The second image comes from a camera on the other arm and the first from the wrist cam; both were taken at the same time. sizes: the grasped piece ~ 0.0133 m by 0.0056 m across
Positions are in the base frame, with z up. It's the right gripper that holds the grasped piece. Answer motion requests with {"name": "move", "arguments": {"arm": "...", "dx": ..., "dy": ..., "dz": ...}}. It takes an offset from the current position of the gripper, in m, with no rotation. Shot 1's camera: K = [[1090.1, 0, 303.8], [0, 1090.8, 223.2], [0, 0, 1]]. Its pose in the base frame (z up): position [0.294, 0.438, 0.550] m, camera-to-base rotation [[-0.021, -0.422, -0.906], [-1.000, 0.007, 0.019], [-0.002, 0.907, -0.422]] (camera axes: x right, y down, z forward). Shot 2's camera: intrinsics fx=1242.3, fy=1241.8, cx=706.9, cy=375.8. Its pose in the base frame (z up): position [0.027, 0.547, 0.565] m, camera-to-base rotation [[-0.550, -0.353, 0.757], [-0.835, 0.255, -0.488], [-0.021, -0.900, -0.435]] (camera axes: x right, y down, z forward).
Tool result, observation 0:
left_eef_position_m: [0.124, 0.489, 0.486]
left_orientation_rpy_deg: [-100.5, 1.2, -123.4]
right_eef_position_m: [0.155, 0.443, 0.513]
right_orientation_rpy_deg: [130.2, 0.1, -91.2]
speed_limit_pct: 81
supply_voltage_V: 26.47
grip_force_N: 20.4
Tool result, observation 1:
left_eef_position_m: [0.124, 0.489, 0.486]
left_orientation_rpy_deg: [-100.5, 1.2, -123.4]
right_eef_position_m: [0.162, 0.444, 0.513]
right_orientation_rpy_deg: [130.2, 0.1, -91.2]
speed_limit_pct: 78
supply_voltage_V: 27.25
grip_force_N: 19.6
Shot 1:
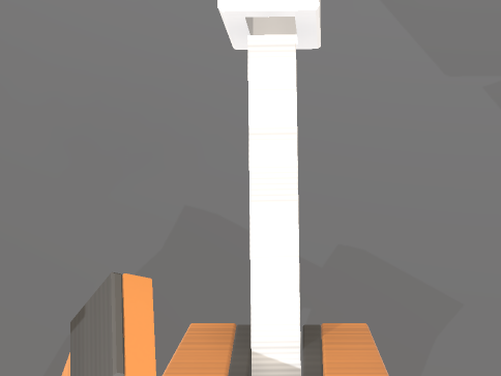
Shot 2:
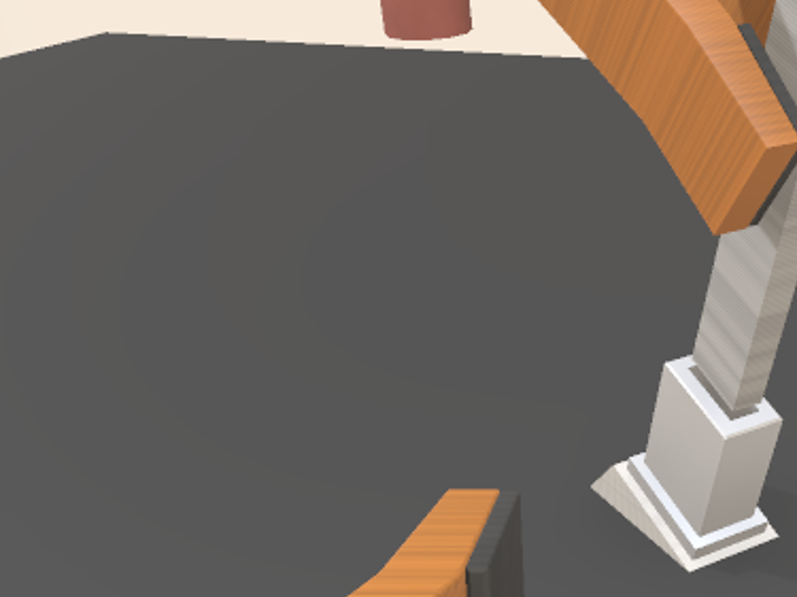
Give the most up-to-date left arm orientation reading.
[-100.5, 1.2, -123.4]
